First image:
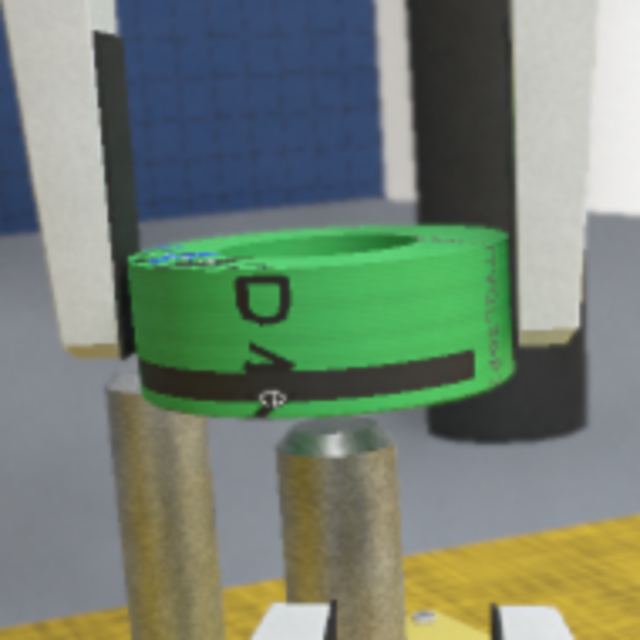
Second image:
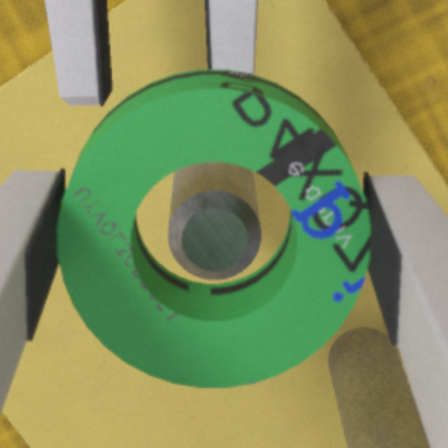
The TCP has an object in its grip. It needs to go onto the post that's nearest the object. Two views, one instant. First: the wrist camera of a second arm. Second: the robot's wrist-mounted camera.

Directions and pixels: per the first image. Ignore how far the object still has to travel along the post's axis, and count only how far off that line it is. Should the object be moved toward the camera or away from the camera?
away from the camera

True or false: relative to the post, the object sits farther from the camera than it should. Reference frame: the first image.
False
